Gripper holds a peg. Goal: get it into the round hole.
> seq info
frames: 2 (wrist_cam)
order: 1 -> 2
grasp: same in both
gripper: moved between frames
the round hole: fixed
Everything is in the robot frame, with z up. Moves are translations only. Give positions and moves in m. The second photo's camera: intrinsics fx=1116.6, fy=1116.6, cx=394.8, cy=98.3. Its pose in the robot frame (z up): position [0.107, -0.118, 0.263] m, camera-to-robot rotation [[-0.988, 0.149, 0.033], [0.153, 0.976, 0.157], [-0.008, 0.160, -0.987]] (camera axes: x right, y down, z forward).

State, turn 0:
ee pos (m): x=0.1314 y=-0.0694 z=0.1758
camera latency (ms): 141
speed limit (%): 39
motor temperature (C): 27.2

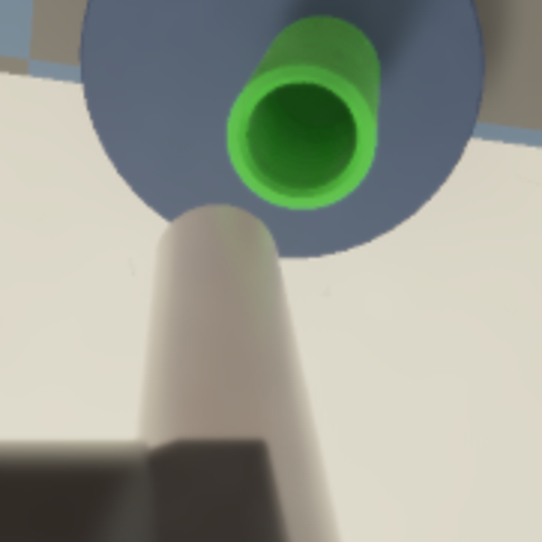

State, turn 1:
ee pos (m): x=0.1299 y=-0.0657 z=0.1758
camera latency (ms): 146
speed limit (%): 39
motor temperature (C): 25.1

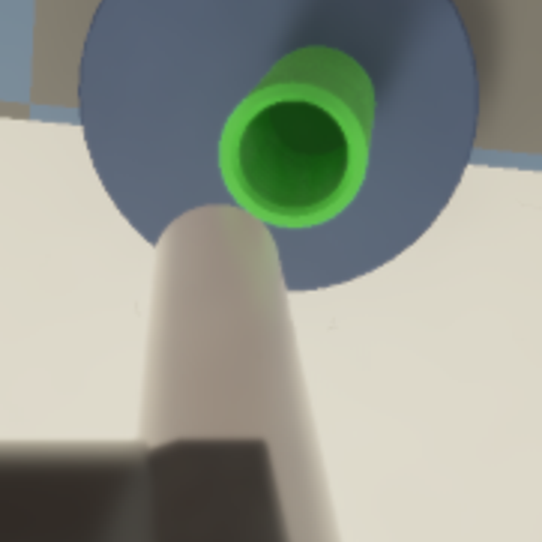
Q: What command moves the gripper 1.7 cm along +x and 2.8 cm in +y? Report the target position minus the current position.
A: x=0.0170 y=0.0280 z=0.0000
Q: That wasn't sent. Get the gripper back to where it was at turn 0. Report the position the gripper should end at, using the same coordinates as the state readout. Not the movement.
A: x=0.1314 y=-0.0694 z=0.1758
